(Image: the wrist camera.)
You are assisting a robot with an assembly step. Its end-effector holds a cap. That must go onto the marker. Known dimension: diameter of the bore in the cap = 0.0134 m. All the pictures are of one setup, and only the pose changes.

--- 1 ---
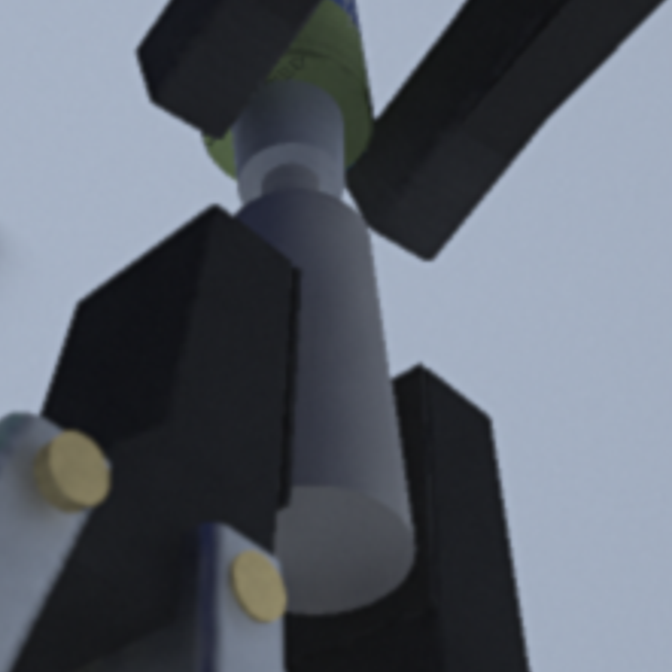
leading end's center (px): (294, 247)
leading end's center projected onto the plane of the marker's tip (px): (293, 232)
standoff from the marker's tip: 3 mm

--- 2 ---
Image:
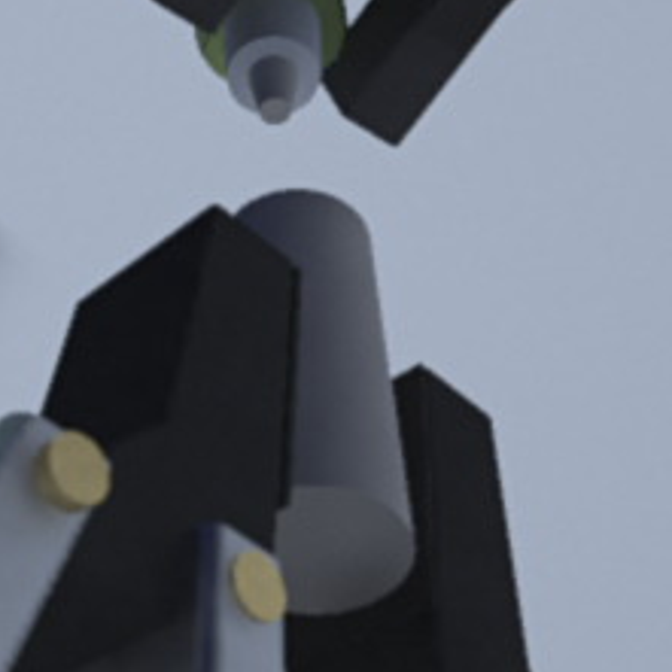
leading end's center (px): (294, 247)
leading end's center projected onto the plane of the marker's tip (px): (285, 103)
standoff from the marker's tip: 27 mm

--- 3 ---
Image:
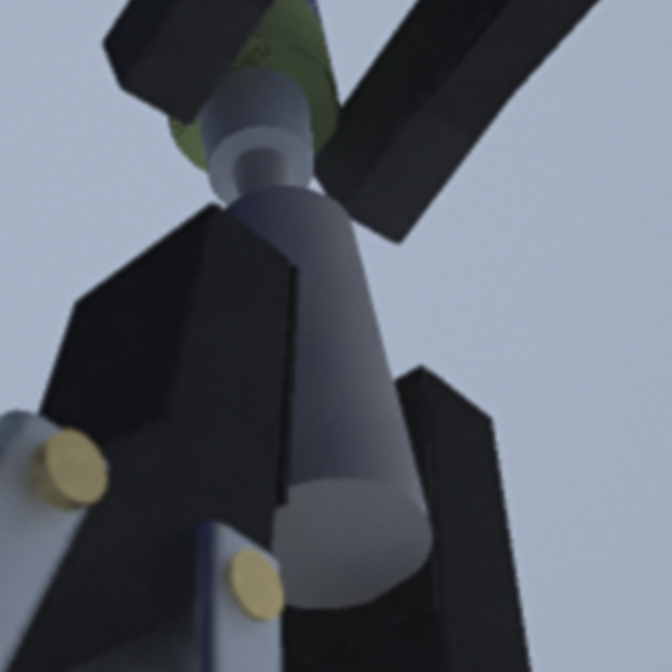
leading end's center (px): (279, 245)
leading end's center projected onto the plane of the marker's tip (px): (276, 221)
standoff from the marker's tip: 4 mm

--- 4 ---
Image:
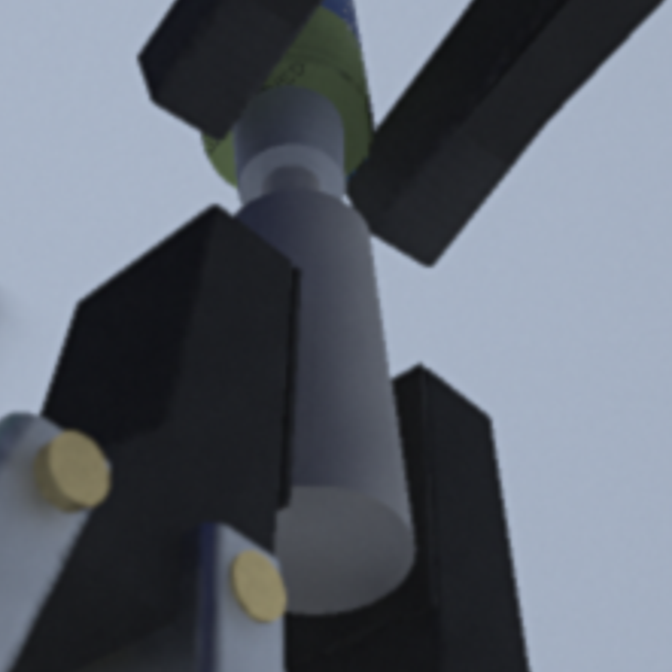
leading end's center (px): (294, 247)
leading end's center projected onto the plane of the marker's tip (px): (293, 231)
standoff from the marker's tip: 3 mm

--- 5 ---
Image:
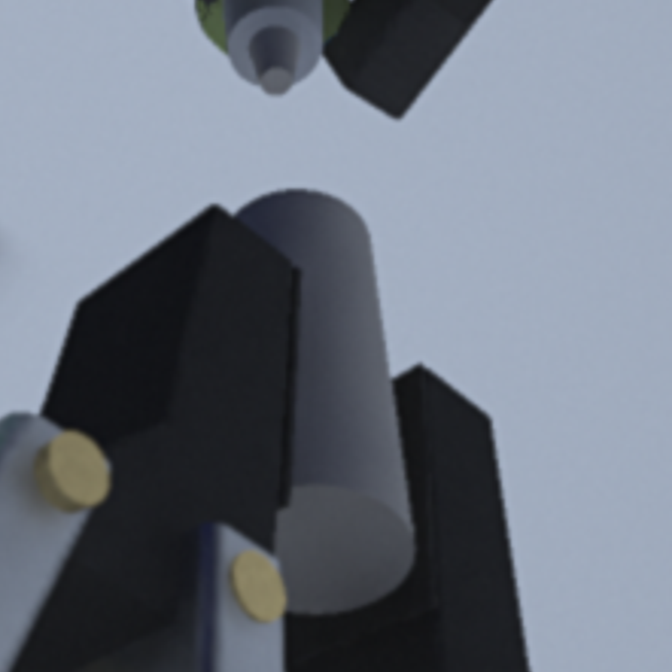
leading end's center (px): (294, 248)
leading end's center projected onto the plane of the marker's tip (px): (285, 104)
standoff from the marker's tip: 27 mm

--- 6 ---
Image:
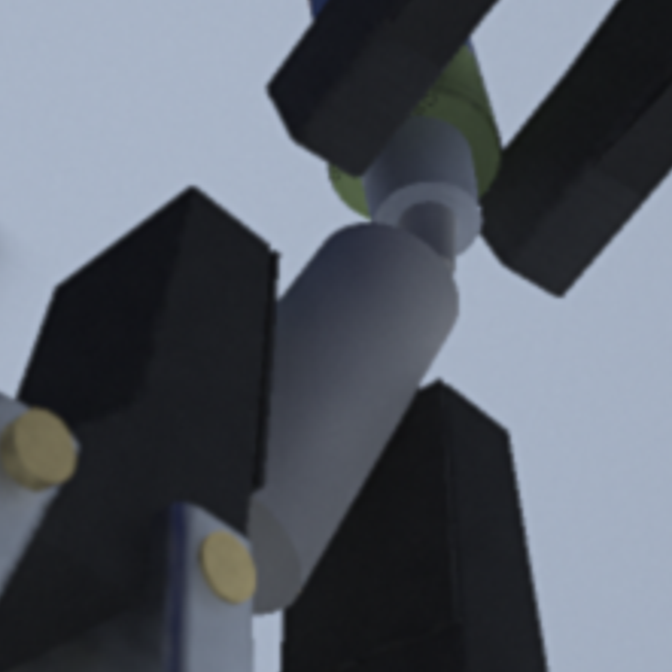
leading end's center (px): (386, 286)
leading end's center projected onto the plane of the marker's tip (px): (382, 263)
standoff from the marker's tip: 4 mm

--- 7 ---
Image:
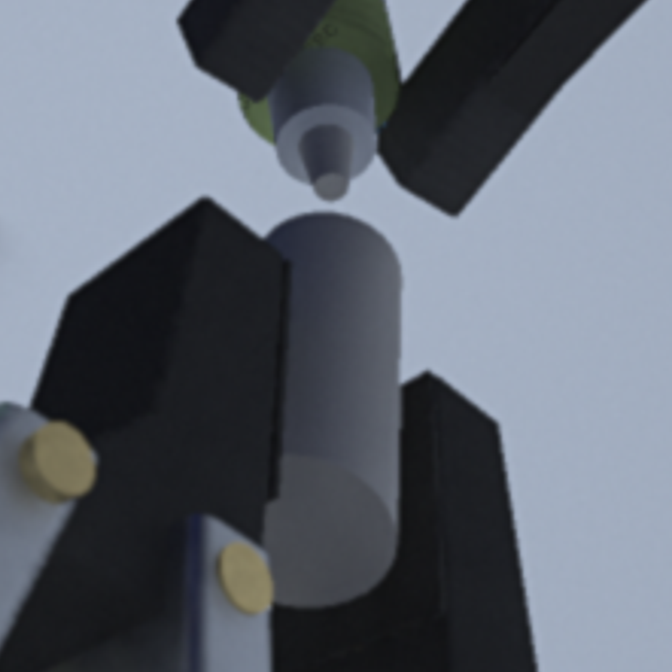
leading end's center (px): (325, 275)
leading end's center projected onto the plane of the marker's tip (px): (317, 198)
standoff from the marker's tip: 13 mm

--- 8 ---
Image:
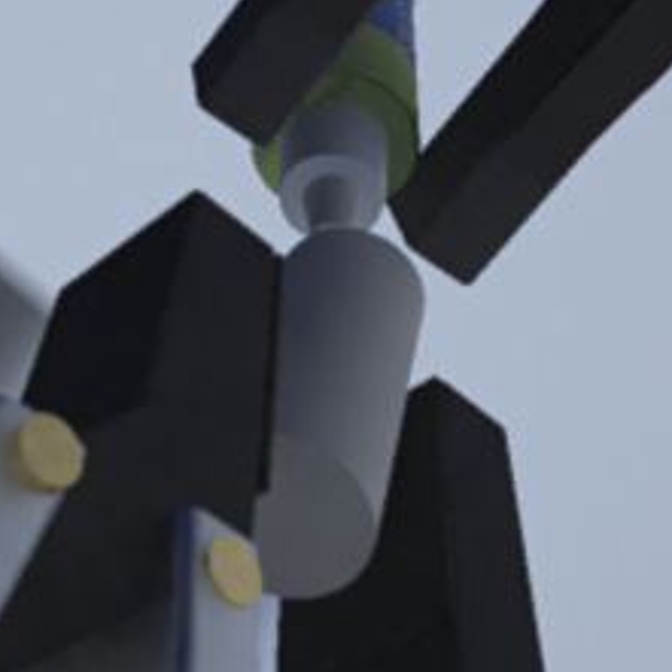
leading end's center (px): (349, 294)
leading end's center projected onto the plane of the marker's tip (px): (350, 262)
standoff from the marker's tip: 6 mm
